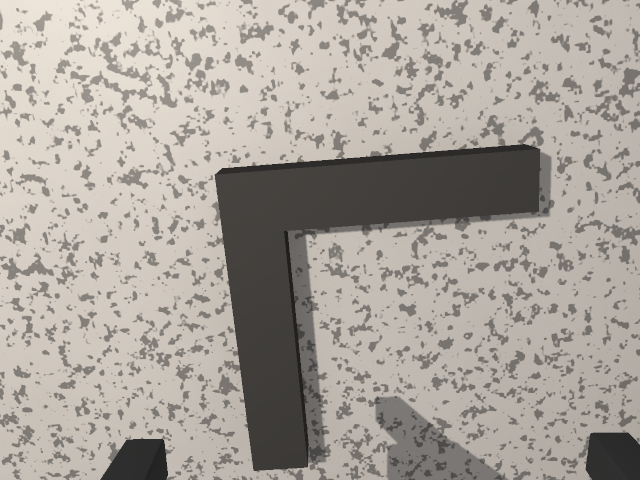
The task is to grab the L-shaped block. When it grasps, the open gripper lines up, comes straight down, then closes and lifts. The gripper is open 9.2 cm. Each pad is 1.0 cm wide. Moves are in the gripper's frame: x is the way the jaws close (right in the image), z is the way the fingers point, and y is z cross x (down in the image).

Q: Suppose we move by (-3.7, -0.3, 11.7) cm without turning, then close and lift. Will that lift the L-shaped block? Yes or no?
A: Yes
